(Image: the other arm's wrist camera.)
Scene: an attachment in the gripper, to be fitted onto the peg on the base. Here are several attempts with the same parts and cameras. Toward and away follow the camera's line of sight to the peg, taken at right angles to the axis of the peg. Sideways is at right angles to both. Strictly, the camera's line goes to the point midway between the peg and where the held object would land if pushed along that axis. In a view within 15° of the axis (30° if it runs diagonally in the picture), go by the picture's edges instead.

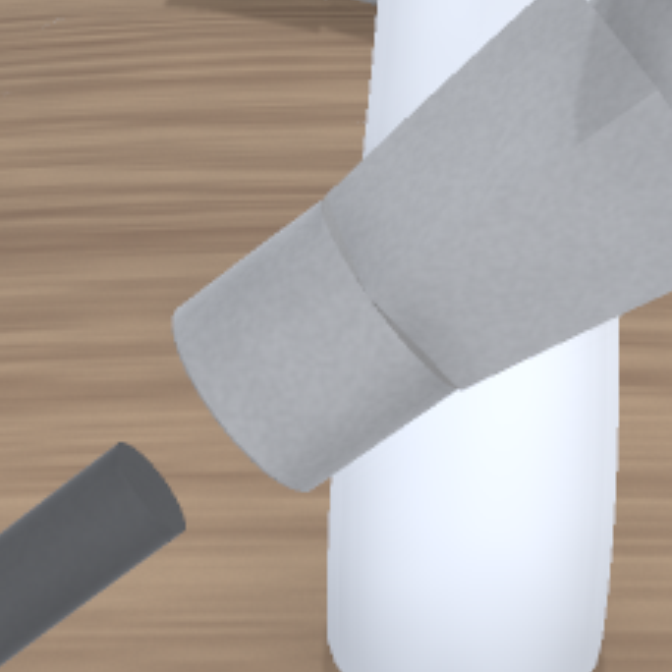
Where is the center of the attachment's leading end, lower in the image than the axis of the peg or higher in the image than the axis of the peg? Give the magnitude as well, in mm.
1.4 mm higher
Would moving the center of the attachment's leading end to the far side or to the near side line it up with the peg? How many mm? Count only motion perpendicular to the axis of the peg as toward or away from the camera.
0.9 mm to the far side
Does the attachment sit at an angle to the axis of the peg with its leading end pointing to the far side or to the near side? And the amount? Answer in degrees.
5.9° to the far side
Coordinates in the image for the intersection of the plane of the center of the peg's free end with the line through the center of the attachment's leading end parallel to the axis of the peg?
(139, 476)
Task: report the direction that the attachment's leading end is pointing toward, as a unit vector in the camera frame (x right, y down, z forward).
[-0.80, 0.49, 0.35]

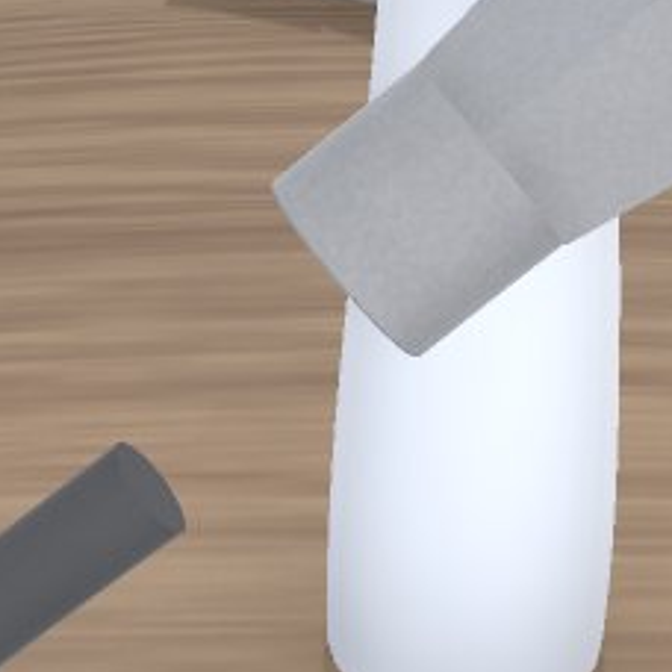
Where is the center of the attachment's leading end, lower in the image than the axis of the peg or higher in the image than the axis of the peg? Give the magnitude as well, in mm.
5.5 mm higher
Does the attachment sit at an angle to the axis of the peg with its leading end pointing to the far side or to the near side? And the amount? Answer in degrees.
0.9° to the far side
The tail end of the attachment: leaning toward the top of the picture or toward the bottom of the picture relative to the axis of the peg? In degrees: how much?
4.0° up
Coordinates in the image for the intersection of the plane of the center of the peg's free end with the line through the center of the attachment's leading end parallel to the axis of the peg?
(115, 437)
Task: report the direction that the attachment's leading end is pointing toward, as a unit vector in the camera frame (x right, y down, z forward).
[-0.77, 0.57, 0.28]

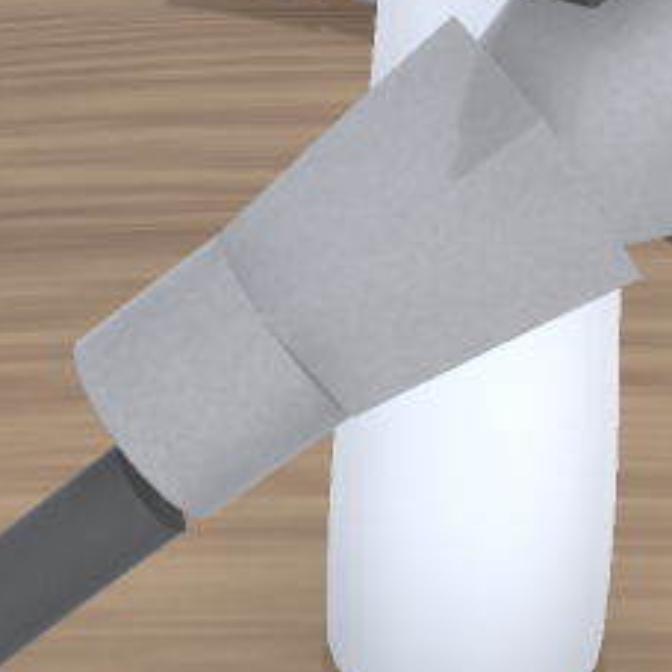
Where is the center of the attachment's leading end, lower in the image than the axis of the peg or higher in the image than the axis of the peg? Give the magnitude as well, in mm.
4.6 mm higher
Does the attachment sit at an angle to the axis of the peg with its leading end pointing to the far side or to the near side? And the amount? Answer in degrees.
0.0°
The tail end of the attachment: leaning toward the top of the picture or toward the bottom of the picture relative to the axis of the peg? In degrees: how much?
0.0°
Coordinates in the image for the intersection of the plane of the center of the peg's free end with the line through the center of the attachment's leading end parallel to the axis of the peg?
(122, 444)
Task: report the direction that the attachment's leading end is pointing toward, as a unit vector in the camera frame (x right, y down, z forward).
[-0.81, 0.53, 0.25]

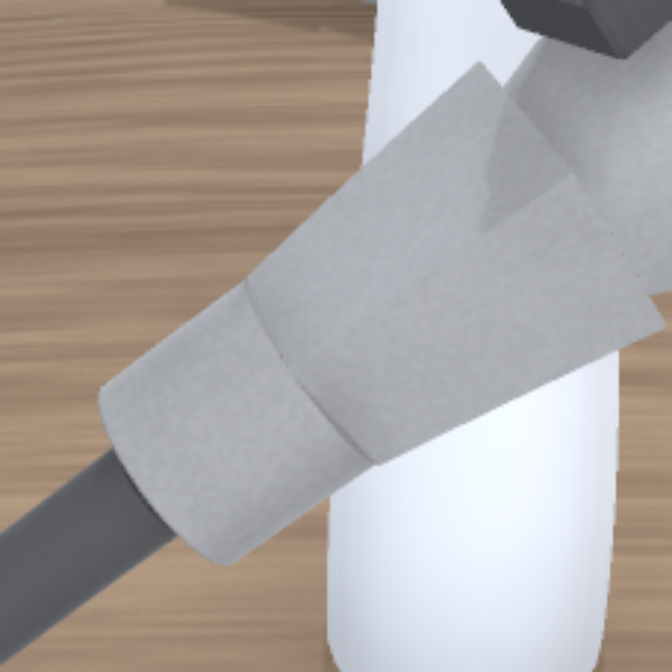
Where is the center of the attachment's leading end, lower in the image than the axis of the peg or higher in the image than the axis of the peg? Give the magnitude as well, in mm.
0.0 mm
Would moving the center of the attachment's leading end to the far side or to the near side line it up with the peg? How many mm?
0.0 mm
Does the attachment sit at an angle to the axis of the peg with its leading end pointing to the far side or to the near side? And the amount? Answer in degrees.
0.0°
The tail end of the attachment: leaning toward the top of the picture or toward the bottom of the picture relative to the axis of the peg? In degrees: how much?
0.0°
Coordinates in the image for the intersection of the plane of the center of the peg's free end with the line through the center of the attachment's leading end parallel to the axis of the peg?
(151, 487)
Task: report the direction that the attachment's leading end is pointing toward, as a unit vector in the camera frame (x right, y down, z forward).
[-0.81, 0.53, 0.25]

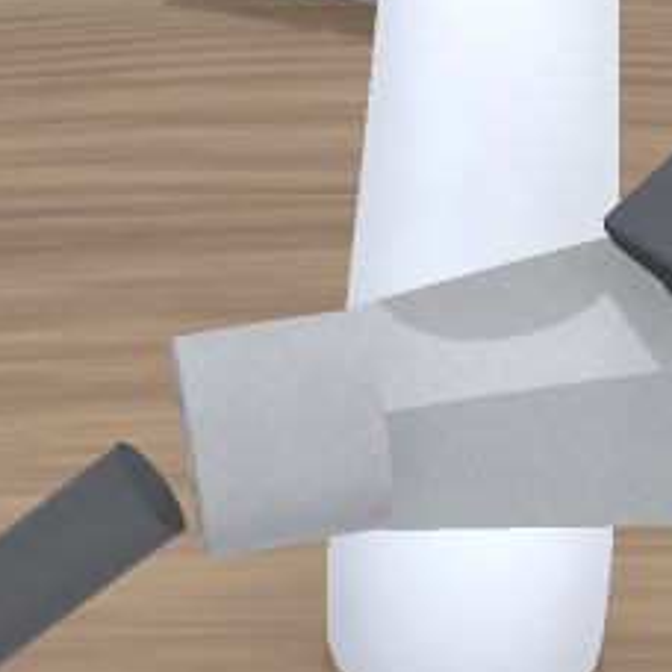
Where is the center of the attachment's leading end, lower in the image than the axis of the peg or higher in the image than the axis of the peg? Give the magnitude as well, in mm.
0.8 mm higher
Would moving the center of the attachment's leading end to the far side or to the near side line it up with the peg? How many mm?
1.0 mm to the far side
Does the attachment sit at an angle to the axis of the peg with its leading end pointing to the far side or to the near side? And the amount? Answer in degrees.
16.5° to the near side
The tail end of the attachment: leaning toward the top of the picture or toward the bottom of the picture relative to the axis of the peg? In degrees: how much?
26.5° down
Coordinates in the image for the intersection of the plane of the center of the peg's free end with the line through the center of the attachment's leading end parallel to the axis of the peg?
(142, 481)
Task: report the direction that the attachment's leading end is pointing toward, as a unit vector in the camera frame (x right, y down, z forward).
[-0.98, 0.18, -0.12]

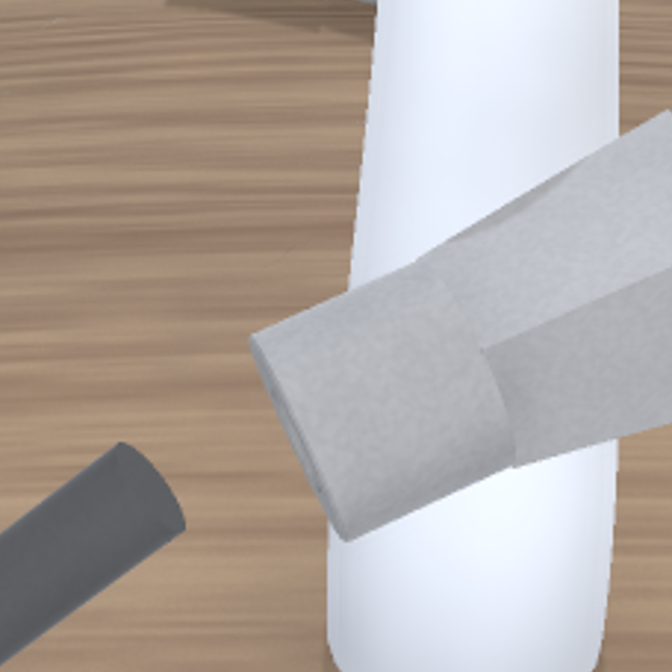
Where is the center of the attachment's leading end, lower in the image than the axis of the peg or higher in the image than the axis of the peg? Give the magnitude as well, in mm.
4.1 mm lower
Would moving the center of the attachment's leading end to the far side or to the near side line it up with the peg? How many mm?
2.3 mm to the far side
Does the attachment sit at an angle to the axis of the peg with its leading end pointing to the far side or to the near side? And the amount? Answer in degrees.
14.1° to the near side
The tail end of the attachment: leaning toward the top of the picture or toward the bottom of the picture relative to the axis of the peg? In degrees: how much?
10.5° down
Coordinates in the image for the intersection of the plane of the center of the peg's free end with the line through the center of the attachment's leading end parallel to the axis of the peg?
(172, 528)
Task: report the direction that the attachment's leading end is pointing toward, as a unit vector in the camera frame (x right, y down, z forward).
[-0.90, 0.43, -0.02]

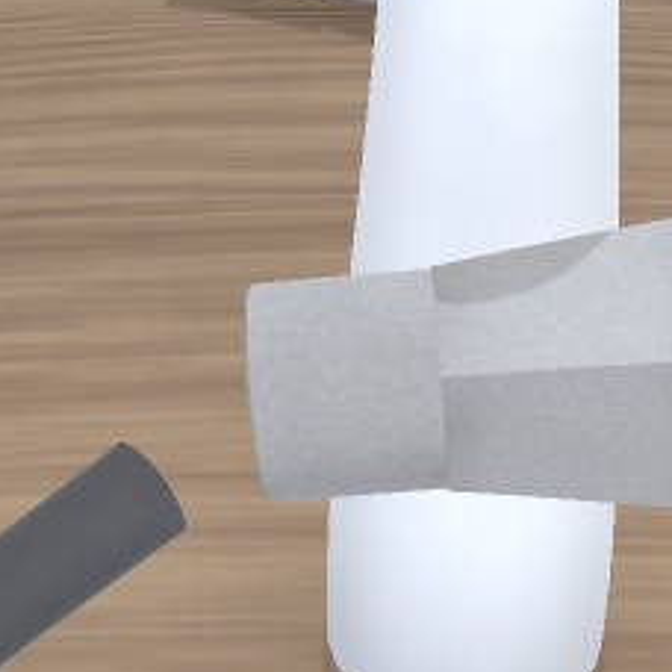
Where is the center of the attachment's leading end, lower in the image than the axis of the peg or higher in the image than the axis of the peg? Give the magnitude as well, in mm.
1.1 mm higher
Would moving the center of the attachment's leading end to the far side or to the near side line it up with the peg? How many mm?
3.4 mm to the near side
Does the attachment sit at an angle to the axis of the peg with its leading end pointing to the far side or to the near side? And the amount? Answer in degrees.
4.4° to the near side
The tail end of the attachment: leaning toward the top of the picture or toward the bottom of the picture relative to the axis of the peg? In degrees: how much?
30.5° down
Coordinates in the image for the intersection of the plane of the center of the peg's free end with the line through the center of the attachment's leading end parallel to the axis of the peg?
(152, 471)
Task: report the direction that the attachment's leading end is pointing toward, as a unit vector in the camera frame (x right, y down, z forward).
[-1.00, 0.07, 0.05]

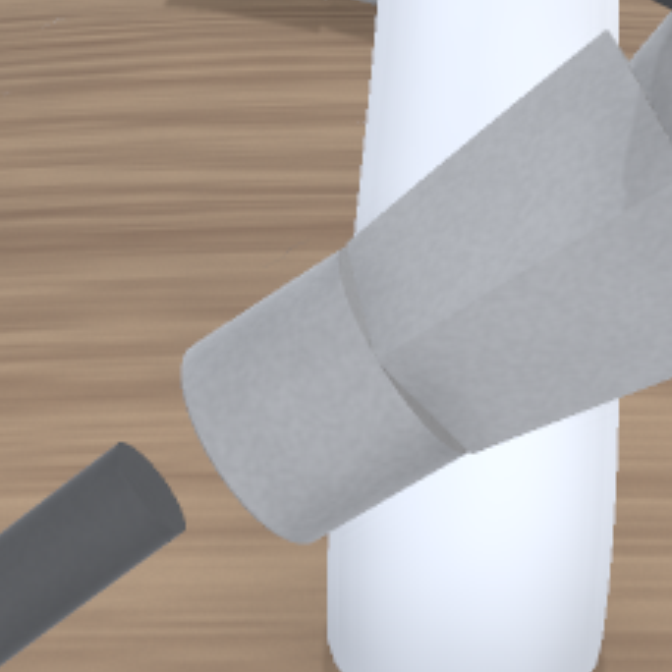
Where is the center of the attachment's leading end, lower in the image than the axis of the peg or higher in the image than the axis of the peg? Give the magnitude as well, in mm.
2.2 mm lower
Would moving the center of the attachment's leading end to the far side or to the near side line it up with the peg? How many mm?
3.7 mm to the far side
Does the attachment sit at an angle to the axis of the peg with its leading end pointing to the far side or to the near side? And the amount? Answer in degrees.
9.3° to the far side
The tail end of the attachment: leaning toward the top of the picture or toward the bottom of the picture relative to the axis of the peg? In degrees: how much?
3.3° down
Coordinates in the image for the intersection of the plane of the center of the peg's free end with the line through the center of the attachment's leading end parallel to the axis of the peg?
(155, 514)
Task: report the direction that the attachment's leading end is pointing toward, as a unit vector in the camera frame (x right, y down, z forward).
[-0.82, 0.42, 0.39]
